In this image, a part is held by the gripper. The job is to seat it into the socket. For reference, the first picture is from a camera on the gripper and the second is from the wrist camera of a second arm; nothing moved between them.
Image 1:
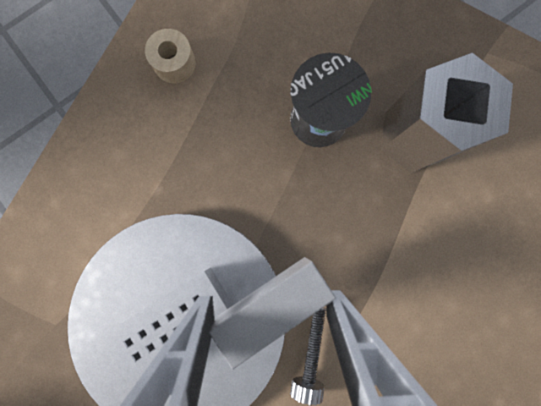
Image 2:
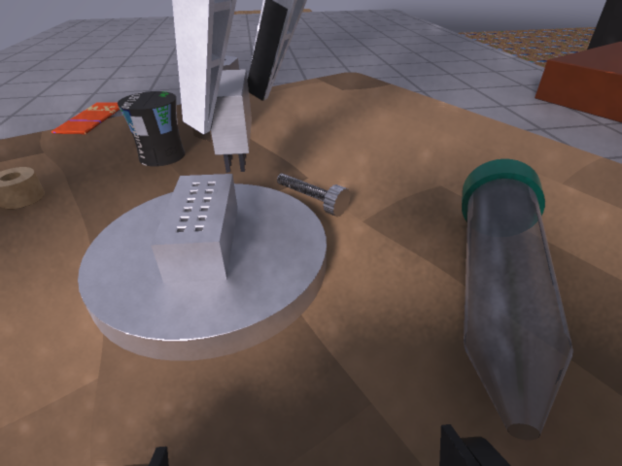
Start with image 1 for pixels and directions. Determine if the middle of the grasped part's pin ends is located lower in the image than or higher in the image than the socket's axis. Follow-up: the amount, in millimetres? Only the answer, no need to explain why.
9.6 mm higher
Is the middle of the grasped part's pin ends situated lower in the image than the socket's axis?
no
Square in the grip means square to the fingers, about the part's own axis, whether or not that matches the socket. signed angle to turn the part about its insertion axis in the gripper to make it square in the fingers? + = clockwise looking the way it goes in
+31°
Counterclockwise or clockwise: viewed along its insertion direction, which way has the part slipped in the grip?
It has slipped counterclockwise in the grip.
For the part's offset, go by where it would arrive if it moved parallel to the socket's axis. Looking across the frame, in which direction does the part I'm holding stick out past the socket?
To the right.
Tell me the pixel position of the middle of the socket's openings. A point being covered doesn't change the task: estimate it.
(167, 327)
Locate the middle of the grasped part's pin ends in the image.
(271, 297)
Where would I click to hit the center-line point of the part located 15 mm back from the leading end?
(272, 305)
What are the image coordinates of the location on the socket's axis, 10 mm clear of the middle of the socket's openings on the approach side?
(157, 336)
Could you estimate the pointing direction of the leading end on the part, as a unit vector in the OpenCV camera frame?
[-0.02, 0.09, 1.00]
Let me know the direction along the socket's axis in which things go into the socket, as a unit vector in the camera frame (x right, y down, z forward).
[-0.02, 0.09, 1.00]
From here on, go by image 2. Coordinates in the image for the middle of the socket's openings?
(197, 204)
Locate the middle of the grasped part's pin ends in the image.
(237, 155)
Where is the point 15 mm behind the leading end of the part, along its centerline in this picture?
(232, 116)
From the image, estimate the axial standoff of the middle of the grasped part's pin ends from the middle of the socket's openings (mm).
0.1
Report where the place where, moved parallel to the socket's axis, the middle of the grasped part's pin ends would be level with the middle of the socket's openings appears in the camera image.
(237, 155)
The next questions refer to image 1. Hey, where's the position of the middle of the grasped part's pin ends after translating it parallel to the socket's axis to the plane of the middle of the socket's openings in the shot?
(271, 297)
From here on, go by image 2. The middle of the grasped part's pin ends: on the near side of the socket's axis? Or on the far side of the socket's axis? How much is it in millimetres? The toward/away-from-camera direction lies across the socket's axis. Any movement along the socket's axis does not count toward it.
30.9 mm to the far side
